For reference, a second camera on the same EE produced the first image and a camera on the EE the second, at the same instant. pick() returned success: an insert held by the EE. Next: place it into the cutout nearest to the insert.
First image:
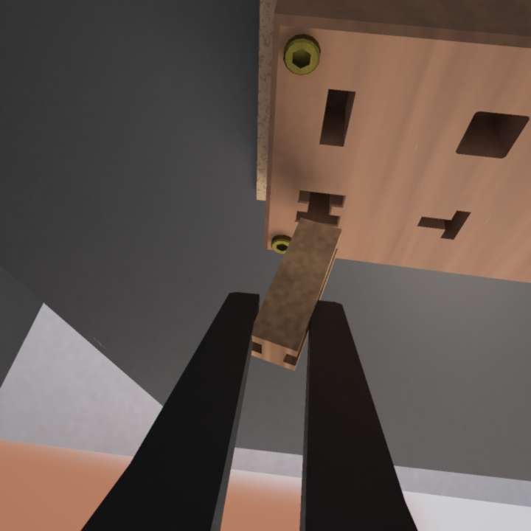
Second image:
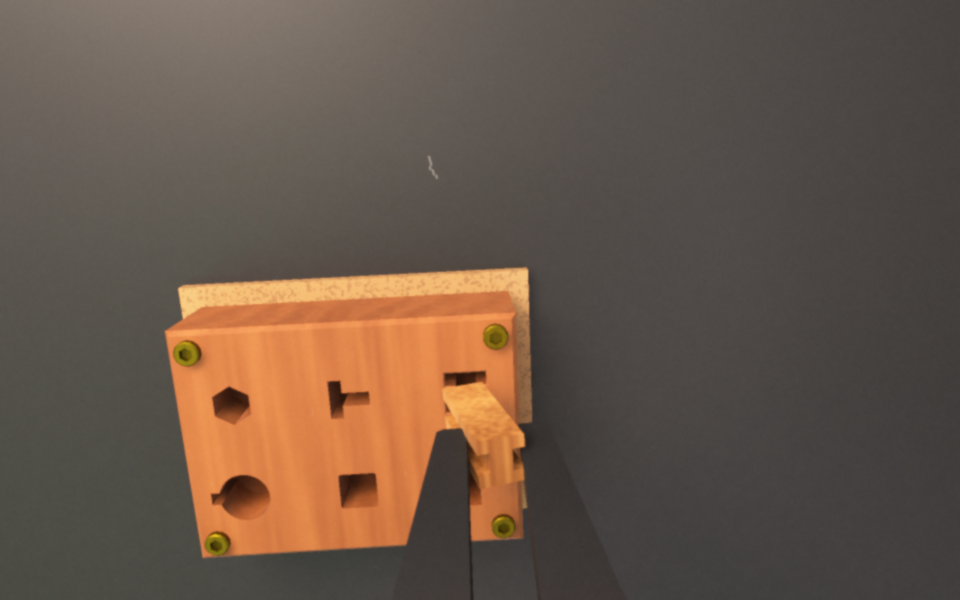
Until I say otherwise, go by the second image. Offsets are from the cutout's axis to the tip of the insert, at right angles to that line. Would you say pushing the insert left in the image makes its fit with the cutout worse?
Yes
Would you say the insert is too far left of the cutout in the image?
Yes
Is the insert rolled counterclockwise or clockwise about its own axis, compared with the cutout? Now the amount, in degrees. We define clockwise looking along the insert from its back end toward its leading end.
Counterclockwise, 2°
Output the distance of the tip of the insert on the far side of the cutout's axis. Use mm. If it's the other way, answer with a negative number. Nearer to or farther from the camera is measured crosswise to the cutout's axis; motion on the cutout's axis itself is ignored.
0
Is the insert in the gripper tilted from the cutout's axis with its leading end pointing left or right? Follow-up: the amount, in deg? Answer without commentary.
Left, 13°
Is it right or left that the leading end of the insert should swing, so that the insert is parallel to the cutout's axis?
Right
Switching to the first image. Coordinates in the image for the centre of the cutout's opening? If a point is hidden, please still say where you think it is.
(318, 209)
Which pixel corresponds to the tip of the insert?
(319, 236)
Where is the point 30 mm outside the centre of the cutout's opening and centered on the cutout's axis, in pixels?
(309, 313)
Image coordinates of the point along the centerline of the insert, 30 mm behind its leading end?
(276, 344)
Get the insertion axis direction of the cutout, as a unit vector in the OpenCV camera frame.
[0.14, -0.81, 0.56]
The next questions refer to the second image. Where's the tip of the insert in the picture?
(464, 404)
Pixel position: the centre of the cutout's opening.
(466, 392)
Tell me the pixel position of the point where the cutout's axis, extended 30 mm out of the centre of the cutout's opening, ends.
(468, 444)
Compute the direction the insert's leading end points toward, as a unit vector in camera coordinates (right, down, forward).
[-0.26, -0.21, 0.94]
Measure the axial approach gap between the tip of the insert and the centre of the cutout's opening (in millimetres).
9 mm
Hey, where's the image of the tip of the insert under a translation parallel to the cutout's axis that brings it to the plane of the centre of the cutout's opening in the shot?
(463, 391)
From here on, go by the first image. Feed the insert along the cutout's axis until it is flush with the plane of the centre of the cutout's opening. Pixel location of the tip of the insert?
(321, 210)
